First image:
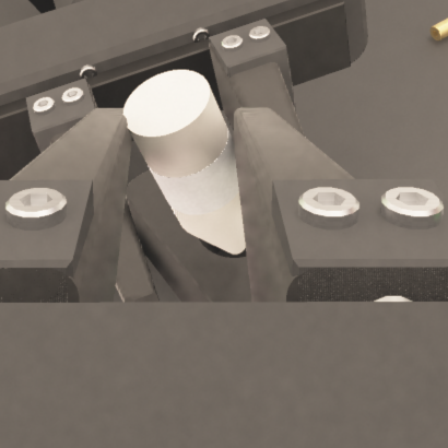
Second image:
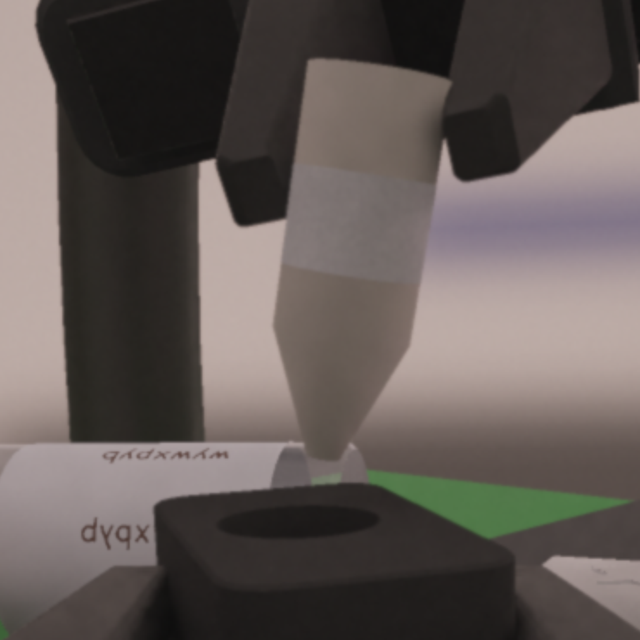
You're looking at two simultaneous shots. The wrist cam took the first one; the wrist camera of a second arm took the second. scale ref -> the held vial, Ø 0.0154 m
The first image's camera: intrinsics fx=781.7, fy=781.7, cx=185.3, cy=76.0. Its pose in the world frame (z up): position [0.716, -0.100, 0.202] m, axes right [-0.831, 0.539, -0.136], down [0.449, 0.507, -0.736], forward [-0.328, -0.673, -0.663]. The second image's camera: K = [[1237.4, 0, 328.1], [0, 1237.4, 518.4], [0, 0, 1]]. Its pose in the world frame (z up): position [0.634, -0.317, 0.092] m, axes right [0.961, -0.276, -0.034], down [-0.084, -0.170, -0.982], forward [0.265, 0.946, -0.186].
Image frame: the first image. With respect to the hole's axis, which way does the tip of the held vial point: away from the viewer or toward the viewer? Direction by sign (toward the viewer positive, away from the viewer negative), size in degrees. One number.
1

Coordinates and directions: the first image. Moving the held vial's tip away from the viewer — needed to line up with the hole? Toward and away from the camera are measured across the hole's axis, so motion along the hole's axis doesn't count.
yes

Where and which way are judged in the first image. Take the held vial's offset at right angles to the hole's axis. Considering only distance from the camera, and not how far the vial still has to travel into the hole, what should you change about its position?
Move it farther from the camera

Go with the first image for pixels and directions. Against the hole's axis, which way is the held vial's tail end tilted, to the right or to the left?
left

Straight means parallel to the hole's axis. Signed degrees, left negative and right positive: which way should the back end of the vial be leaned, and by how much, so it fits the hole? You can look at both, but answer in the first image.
+11°
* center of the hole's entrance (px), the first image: (236, 223)
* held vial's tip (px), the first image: (236, 245)
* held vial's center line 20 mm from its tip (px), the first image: (205, 183)
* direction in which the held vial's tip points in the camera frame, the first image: [0.32, 0.71, 0.62]
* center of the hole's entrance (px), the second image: (298, 521)
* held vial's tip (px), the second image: (323, 456)
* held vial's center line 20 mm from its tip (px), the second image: (349, 279)
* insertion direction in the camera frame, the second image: [0.03, 0.98, 0.20]
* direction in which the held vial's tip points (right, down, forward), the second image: [-0.15, 0.96, 0.25]
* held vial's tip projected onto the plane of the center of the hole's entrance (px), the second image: (324, 503)
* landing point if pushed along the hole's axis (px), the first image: (239, 261)
